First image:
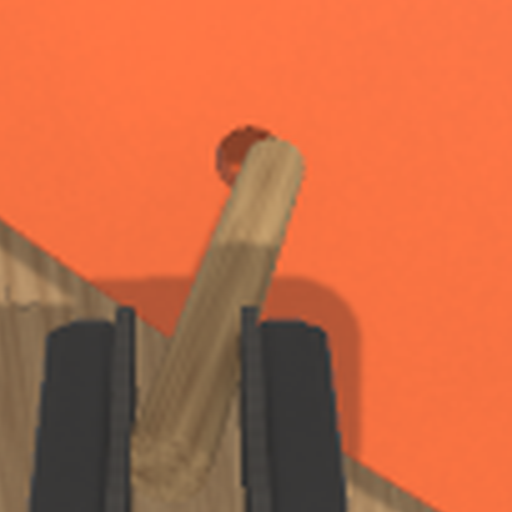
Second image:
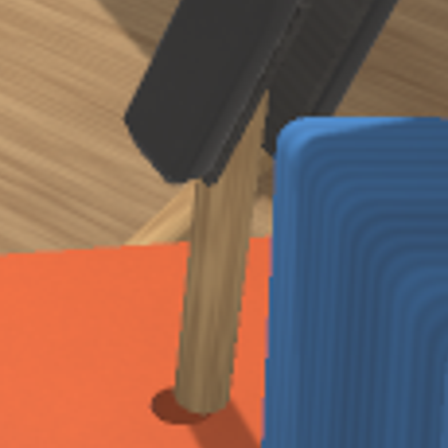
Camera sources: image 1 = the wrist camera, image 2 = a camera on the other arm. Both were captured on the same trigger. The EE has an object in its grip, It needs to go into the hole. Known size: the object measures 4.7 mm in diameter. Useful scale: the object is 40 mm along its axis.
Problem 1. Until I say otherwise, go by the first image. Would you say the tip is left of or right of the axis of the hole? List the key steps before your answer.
Tip at [274, 166], hole at [250, 160]
Gap along the axis ≈ 0.6 mm
Pushed straight in, it lands at [274, 164]
Its miss has a component of 24.6 px right
Scale that way ≈ 13.21 px/mm
Offset = 24.6 / 13.21 = 1.9 mm
So: Right
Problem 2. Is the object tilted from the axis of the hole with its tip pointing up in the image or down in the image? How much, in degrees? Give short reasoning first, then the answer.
Tip at [274, 166]
30 mm back along its center line: [201, 369]
If it were straight, that would be at [240, 279]
The difference has a component of 94.2 px down in the image
At about 16.25 px/mm, that's 94.2 / 16.25 = 5.8 mm
Its back end leans asin(5.8 / 30) = 11° that way, so its tip points up in the image
So: 11° up
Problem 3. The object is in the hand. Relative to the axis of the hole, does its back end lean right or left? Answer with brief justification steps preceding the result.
Tip at [274, 166]
30 mm back along its center line: [201, 369]
If it were straight, that would be at [240, 279]
The difference has a component of 40.3 px left
At about 17.48 px/mm, that's 40.3 / 17.48 = 2.3 mm
Its back end leans asin(2.3 / 30) = 4° that way, so its tip points right
So: Left
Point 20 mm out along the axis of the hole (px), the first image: [225, 227]
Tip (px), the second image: [201, 392]
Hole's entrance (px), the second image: [182, 405]
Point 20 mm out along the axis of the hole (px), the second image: [182, 206]
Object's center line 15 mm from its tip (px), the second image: [216, 269]
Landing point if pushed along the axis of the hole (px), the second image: [201, 398]
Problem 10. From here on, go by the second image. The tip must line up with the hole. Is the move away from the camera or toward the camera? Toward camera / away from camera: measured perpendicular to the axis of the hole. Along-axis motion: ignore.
Toward
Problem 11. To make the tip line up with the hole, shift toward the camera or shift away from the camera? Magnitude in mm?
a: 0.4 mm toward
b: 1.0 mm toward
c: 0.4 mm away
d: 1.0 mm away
b
